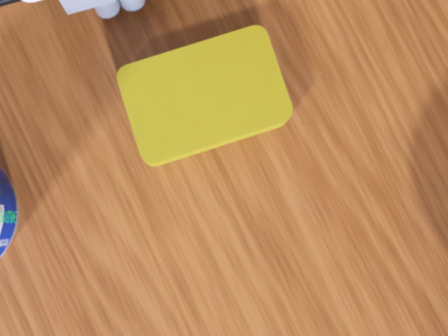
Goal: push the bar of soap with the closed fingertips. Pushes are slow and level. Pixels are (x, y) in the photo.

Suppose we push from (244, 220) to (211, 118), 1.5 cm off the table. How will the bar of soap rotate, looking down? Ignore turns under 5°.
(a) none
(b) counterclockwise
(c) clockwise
a
